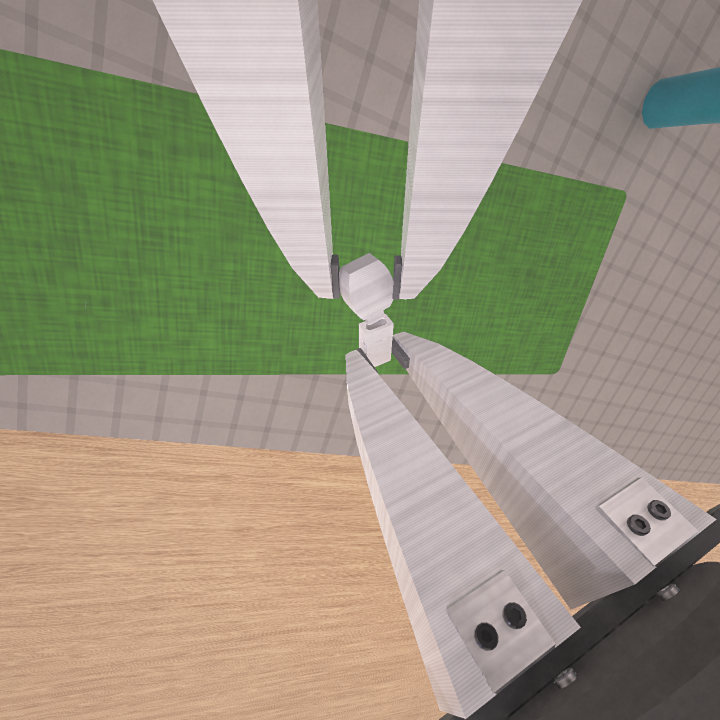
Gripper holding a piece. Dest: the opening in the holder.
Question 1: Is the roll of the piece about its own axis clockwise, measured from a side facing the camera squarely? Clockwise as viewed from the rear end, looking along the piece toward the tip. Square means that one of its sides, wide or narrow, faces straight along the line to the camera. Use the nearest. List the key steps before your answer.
Across its tip, its midline runs from [367, 324] to [384, 315]
Square to the camera, that would run from [366, 322] to [385, 317]
So it's rolled about 19° counterclockwise
So: No
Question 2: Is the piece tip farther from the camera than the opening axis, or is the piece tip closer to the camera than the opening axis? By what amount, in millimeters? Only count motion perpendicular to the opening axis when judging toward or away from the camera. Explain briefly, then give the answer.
Tip at [375, 319], opening at [376, 323]
Gap along the axis ≈ 2.1 mm
Pushed straight in, it lands at [375, 323]
Its miss has a component of 0.2 px farther from the camera
Scale that way ≈ 1.75 px/mm
Offset = 0.2 / 1.75 = 0.1 mm
So: 0.1 mm farther
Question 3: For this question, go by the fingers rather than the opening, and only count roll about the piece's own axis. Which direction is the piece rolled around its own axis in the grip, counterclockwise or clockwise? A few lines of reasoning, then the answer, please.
Across its tip, its midline runs from [367, 324] to [384, 315]
Square in the fingers, that would run from [366, 321] to [385, 318]
So it's rolled about 29° counterclockwise
So: Counterclockwise
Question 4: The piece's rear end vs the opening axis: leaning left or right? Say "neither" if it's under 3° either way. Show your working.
Tip at [375, 319]
20 mm back along its center line: [363, 278]
If it were straight, that would be at [376, 280]
The difference has a component of 13.3 px left
At about 2.74 px/mm, that's 13.3 / 2.74 = 4.9 mm
Its rear end leans asin(4.9 / 20) = 14° that way, so its tip points right
So: Left
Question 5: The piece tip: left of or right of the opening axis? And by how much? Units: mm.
0.2 mm left
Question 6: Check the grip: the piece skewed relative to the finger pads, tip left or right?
Right
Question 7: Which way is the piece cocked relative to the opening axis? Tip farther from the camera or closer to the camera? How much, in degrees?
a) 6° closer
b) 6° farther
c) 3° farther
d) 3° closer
a
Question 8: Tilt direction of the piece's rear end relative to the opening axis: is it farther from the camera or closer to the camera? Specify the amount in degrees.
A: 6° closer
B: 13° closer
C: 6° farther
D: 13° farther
C
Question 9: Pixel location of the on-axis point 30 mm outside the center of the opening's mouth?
[378, 262]
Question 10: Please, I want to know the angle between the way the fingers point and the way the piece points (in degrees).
15
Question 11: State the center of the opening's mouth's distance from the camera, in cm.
15.4 cm
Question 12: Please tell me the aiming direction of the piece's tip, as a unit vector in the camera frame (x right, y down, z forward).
[0.24, 0.70, 0.67]
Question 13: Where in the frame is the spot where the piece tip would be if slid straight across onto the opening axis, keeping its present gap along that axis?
[376, 320]
